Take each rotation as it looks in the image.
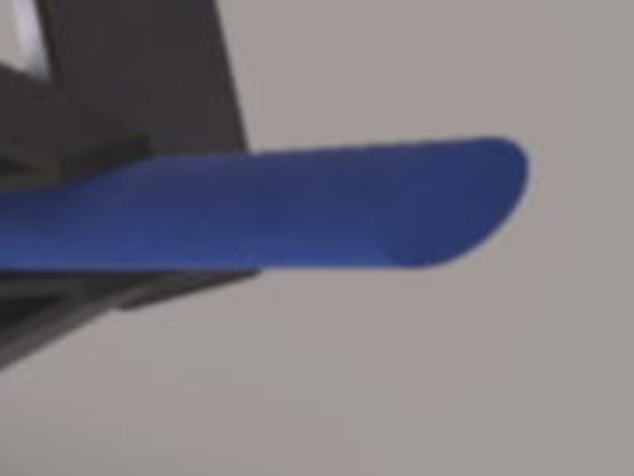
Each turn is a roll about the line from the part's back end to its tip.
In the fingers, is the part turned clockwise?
no
